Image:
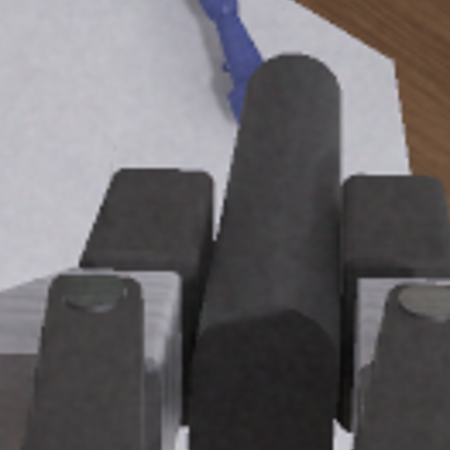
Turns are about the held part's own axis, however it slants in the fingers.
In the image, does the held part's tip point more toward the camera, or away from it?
Away
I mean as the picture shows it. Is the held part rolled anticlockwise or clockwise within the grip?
Clockwise
